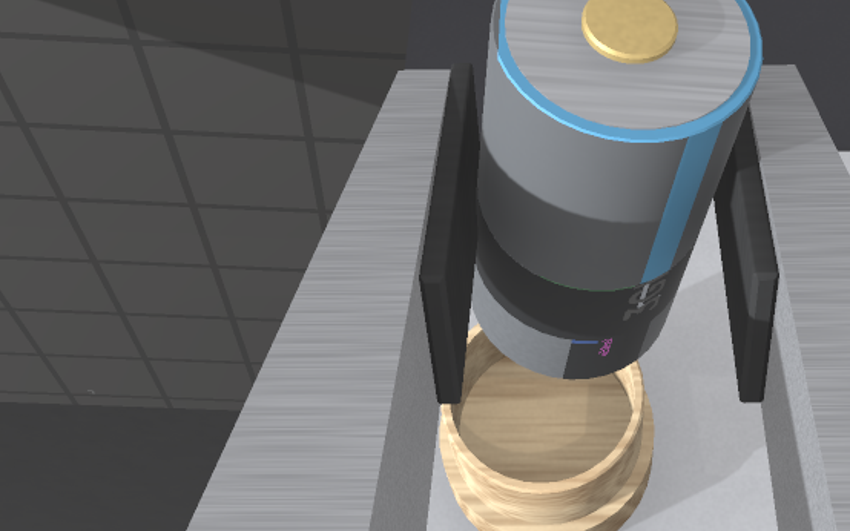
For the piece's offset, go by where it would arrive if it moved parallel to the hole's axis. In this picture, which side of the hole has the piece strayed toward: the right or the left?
It has strayed toward the right.
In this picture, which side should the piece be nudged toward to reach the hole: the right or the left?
It should be nudged toward the left.
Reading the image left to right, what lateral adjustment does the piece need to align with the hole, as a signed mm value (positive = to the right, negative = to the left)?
-5.1 mm
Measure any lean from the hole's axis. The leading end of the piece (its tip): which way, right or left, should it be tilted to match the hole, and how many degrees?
Right, 8.0°
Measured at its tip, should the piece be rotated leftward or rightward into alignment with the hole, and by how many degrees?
Rightward, 8.0°
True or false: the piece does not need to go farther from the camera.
False
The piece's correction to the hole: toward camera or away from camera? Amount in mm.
Away from camera, 1.3 mm.
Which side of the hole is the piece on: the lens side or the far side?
the lens side
